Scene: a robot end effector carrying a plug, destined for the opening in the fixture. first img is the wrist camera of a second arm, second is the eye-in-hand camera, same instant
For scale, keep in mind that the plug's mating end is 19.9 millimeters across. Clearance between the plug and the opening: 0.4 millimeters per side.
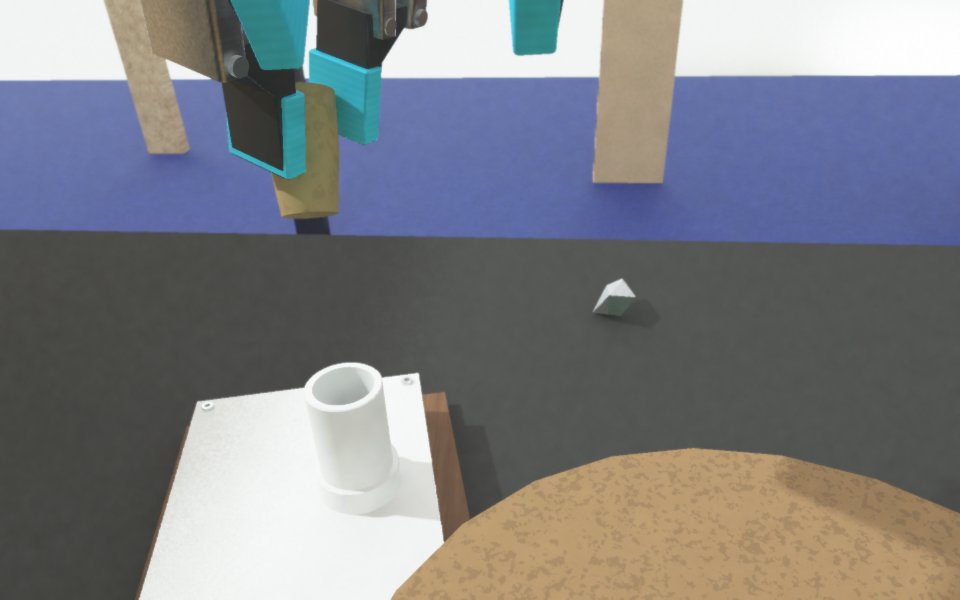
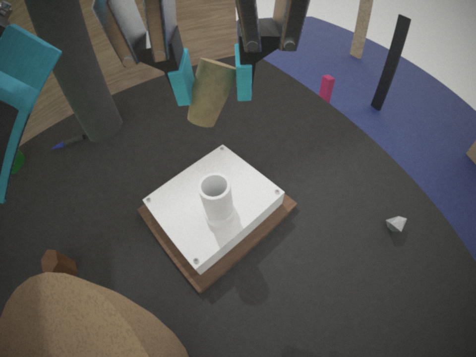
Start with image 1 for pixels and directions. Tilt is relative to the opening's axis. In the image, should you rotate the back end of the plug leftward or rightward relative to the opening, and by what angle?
Leftward, 4°

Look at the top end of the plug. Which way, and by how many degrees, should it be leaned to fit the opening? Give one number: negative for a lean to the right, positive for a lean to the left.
+4°

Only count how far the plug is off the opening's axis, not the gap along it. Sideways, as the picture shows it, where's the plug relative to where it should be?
Too far left

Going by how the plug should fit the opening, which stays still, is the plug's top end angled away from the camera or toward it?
The top end is angled 29 degrees away from the camera.

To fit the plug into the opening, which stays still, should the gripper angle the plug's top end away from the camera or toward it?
Angle the top end 29 degrees toward the camera.

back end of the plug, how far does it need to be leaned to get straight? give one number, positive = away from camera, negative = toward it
-29°
